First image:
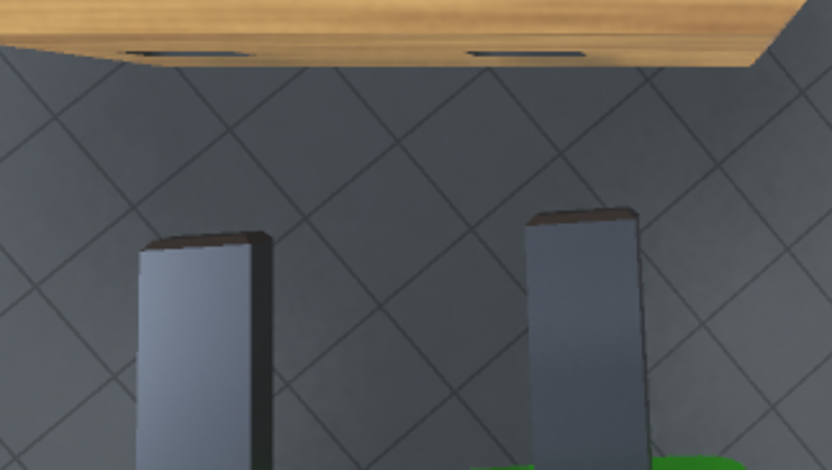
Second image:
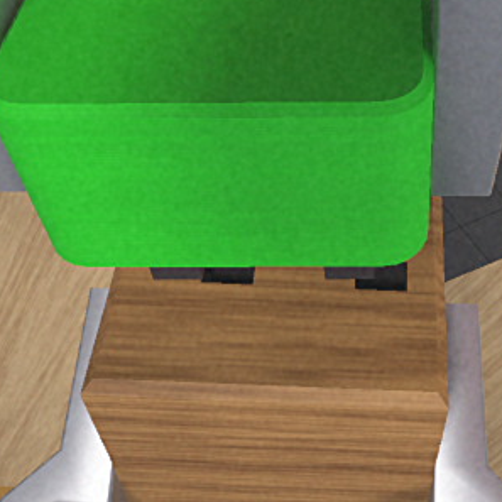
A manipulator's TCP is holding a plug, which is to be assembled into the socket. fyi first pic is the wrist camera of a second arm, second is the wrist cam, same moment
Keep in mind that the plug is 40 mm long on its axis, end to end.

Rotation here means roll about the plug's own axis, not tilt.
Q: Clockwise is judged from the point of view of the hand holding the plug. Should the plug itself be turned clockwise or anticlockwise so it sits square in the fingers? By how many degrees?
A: 1° clockwise
